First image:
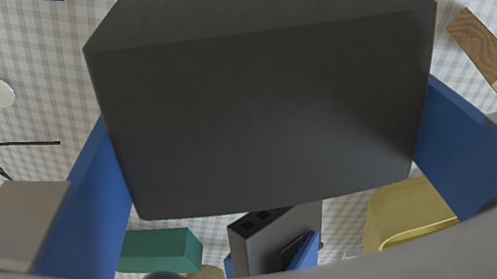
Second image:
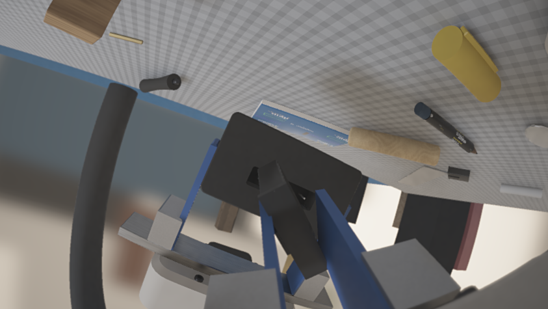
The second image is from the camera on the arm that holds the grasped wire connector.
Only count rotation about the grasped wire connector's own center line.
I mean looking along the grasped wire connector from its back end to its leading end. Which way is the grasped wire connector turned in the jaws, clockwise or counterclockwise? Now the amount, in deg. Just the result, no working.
Counterclockwise, 20 deg

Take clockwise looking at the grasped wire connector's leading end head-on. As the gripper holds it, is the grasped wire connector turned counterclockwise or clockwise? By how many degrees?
Clockwise, 20 deg

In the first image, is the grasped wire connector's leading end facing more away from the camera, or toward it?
Toward
